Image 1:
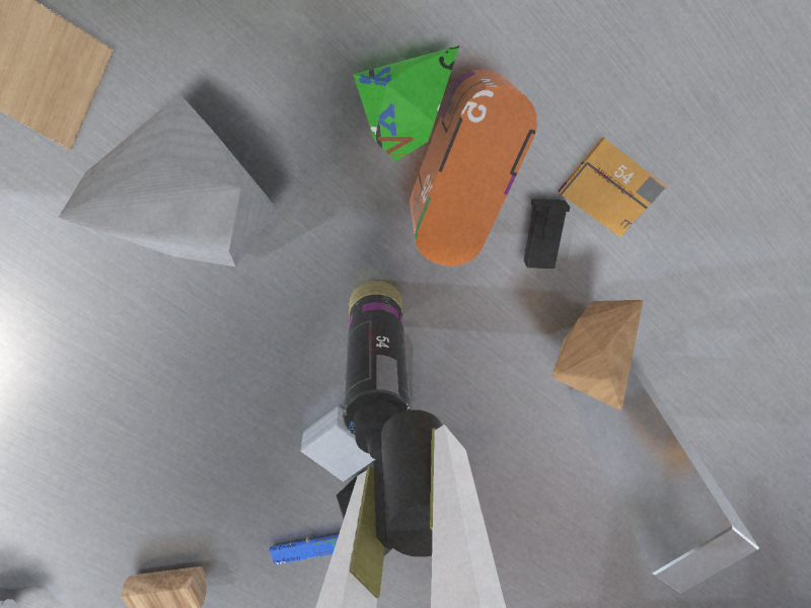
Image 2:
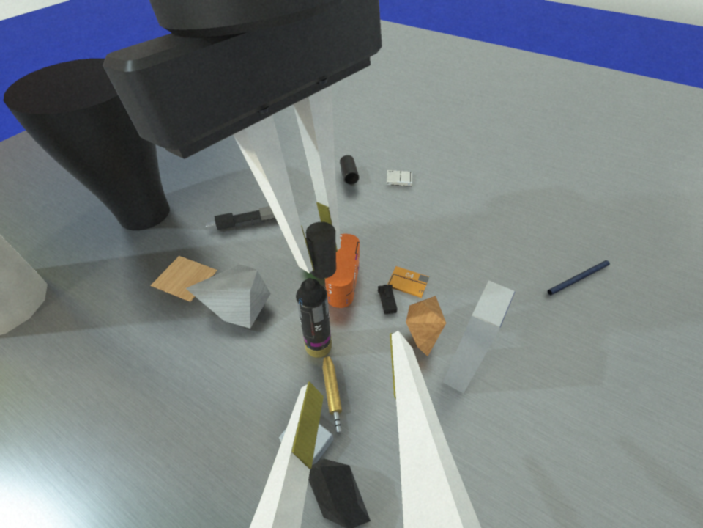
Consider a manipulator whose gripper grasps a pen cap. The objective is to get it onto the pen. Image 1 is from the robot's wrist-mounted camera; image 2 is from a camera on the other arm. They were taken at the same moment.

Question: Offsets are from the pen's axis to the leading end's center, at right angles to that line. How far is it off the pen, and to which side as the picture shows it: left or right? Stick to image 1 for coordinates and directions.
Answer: 10 mm to the right
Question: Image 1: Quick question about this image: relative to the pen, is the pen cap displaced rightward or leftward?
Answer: It's displaced rightward.
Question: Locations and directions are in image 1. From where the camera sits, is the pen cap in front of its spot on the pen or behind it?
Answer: in front
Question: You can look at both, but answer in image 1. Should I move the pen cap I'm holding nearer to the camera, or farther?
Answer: I should move it farther.
